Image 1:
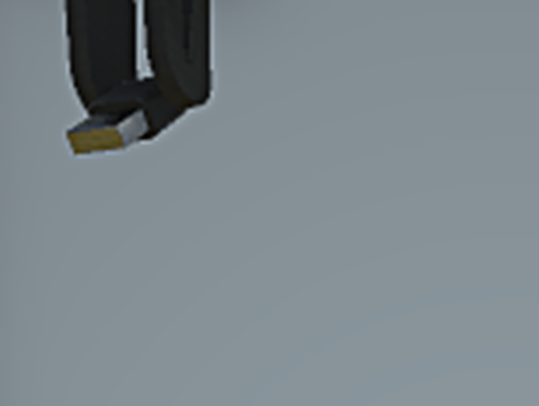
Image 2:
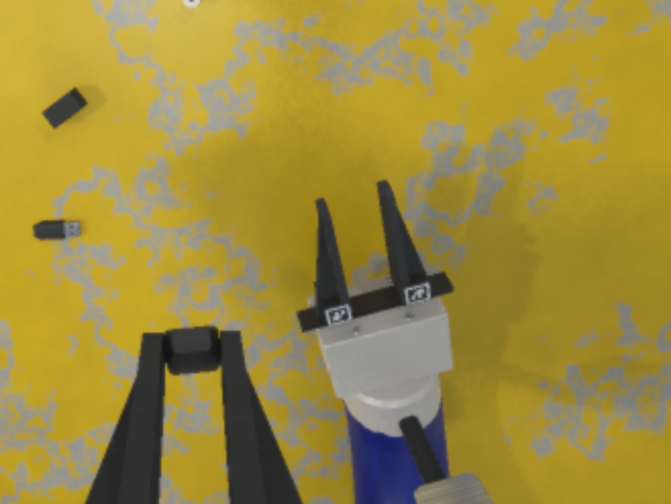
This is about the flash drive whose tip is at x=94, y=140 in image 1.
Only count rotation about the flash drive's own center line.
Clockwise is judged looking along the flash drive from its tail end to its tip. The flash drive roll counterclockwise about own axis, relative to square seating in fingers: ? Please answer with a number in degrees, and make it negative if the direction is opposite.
4
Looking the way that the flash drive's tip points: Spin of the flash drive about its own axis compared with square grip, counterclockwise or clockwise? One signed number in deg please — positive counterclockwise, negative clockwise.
4
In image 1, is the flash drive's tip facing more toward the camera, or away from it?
toward
